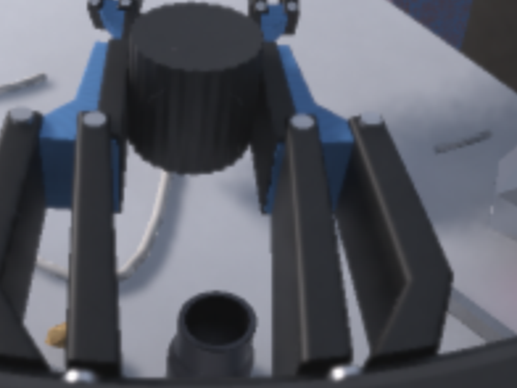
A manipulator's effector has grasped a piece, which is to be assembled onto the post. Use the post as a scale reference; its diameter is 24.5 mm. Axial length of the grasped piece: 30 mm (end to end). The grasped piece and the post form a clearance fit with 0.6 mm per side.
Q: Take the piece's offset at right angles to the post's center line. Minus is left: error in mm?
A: -13 mm
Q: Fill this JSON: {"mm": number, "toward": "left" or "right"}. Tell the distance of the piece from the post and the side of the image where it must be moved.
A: {"mm": 13, "toward": "right"}
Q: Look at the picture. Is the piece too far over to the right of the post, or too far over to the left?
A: left
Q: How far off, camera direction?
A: 10 mm too far from the camera.
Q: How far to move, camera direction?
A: 10 mm toward the camera.
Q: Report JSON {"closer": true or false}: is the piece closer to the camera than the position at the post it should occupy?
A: {"closer": false}
